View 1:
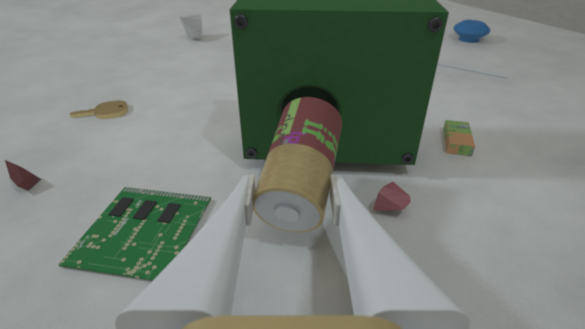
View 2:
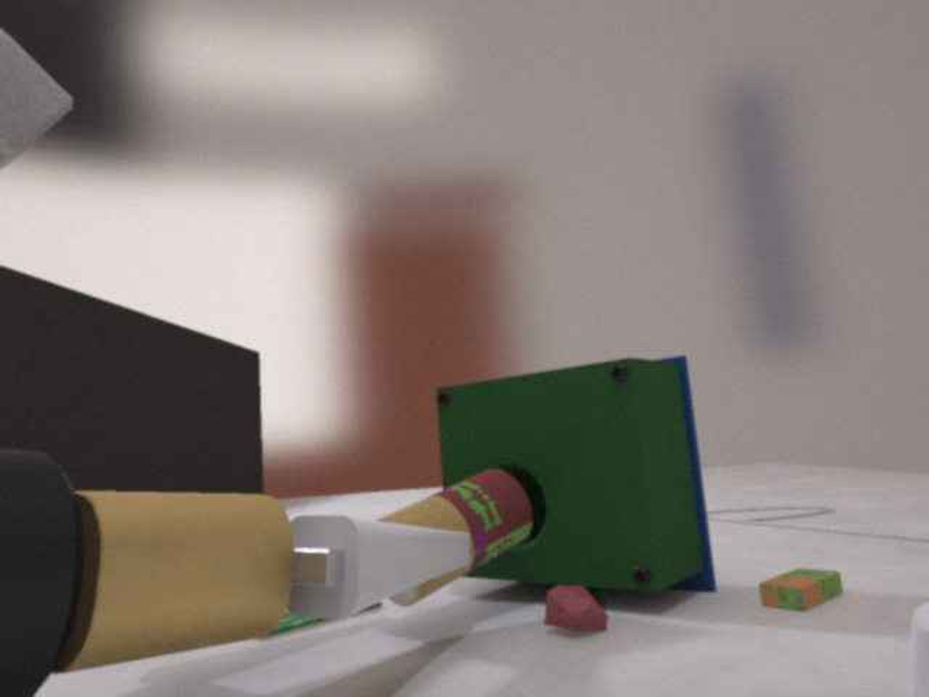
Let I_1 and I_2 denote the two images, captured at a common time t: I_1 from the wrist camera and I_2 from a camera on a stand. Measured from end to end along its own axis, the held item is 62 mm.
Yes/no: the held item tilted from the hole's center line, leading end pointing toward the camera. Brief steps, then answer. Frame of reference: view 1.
If it were straight, the held item would be seen about 29° from end-on
It's seen about 43° from end-on
Its tail end leans 43 - 29 = 14° away from the camera, so its leading end points toward the camera
So: Yes
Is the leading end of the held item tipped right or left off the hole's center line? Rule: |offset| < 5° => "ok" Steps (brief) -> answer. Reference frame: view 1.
Leading end at (311, 120)
50 mm back along its center line: (292, 192)
If it were straight, that would be at (308, 175)
The difference has a component of 15.6 px left
At about 2.22 px/mm, that's 15.6 / 2.22 = 7.0 mm
Its tail end leans asin(7.0 / 50) = 8° that way, so its leading end points right
So: Right
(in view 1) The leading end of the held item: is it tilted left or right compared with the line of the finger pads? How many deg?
Right, 12°
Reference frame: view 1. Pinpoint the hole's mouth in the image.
(309, 115)
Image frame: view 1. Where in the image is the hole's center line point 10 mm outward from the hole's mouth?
(308, 124)
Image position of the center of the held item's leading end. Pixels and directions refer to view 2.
(503, 505)
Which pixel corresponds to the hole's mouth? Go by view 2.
(511, 506)
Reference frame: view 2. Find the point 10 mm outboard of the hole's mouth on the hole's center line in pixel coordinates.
(497, 509)
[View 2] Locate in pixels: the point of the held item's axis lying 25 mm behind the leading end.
(461, 527)
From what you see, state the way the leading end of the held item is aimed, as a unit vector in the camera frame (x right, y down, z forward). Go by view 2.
[0.71, -0.18, 0.68]
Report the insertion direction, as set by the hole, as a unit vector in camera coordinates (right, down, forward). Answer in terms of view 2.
[0.64, 0.08, 0.76]
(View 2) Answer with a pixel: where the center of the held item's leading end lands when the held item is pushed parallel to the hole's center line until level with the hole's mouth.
(514, 503)
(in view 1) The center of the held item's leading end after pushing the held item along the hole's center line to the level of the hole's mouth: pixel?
(312, 113)
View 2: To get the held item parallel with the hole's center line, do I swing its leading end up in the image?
No
